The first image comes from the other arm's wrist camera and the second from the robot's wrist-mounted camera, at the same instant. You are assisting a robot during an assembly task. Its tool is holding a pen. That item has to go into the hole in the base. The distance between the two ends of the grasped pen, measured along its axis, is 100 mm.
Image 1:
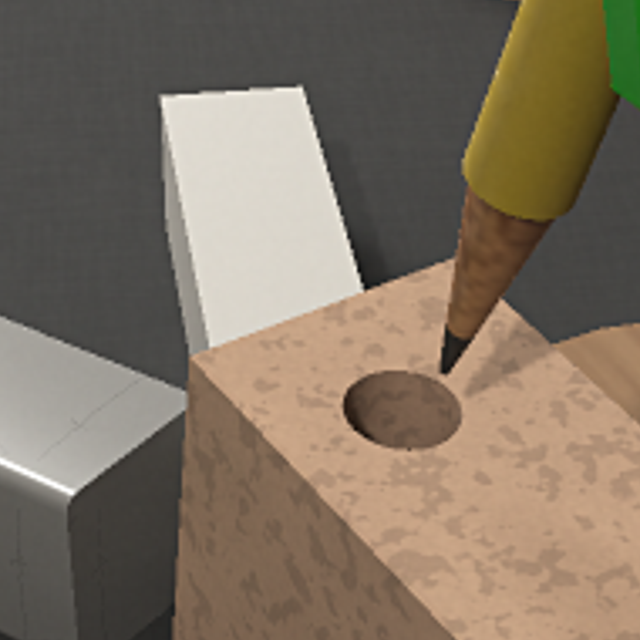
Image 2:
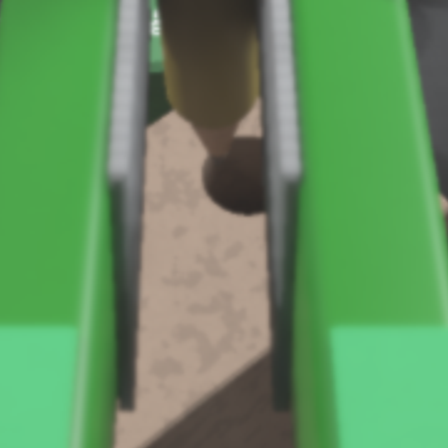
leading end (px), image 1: (444, 371)
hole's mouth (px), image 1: (402, 409)
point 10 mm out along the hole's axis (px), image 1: (417, 314)
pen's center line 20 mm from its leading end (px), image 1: (523, 172)
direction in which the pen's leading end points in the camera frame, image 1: [-0.22, 0.57, 0.79]
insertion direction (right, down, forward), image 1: [-0.06, 0.62, 0.78]
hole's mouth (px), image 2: (247, 174)
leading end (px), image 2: (218, 161)
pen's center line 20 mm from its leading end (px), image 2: (213, 82)
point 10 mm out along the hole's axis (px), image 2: (249, 126)
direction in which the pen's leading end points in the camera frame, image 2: [0.03, 0.52, 0.86]
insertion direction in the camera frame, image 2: [0.00, 0.65, 0.76]
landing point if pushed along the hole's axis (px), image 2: (217, 196)
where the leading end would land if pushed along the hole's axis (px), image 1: (432, 439)
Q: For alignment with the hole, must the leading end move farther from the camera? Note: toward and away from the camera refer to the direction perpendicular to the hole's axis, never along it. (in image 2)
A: yes
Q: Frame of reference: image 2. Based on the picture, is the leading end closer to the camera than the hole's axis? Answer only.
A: yes
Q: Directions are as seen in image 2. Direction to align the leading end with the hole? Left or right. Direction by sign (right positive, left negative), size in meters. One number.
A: 0.003
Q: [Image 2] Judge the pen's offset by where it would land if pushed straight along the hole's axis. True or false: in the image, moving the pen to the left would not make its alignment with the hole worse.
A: False
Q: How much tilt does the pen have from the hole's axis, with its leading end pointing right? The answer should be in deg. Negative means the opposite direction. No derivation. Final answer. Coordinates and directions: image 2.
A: 2
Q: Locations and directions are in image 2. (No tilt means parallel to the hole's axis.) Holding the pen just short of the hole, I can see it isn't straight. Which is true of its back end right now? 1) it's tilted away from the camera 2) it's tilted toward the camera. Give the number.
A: 2
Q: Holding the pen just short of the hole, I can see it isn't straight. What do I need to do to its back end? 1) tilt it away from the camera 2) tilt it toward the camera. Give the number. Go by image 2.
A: 1
